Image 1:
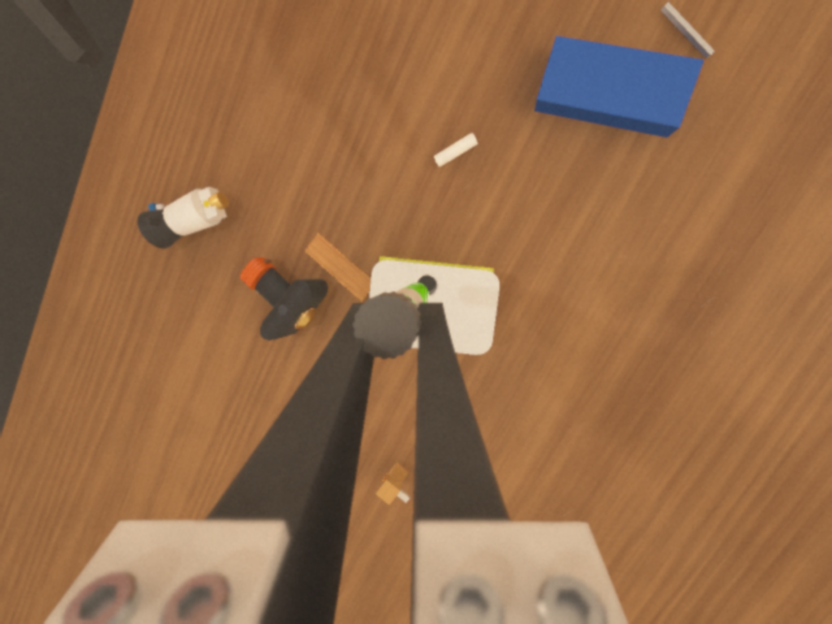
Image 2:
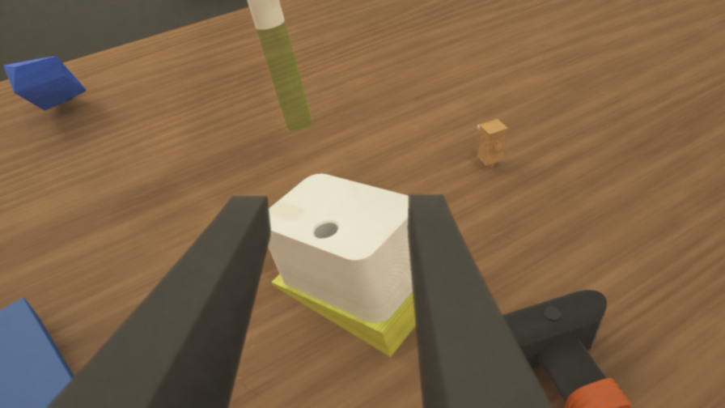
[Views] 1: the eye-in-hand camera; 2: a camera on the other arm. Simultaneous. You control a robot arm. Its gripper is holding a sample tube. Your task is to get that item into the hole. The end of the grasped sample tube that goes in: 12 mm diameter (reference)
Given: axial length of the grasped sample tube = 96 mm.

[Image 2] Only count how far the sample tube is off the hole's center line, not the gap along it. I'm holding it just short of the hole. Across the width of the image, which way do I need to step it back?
To the left.
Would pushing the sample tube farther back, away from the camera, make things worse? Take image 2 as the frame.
No
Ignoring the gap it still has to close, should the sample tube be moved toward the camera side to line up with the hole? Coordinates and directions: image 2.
No
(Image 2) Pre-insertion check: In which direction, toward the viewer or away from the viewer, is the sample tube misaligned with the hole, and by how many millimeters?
Toward the viewer, 2.2 mm
